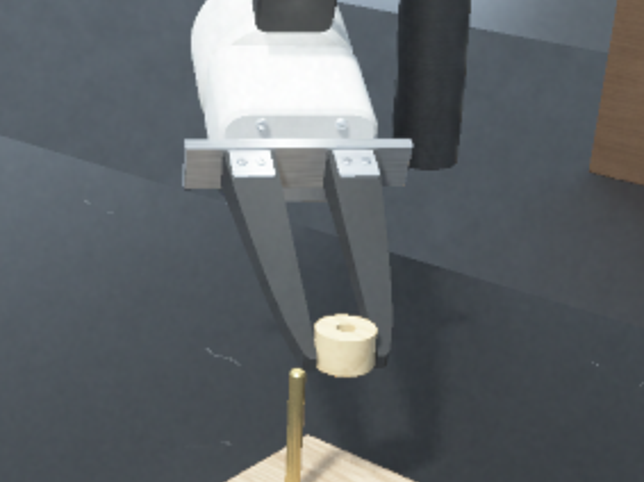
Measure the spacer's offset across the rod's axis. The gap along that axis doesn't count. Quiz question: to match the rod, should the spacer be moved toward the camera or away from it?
Away from it

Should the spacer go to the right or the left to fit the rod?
It should go to the left.

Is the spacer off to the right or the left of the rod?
It's off to the right.

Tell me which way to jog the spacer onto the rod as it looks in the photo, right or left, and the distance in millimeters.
Left, 17 millimeters
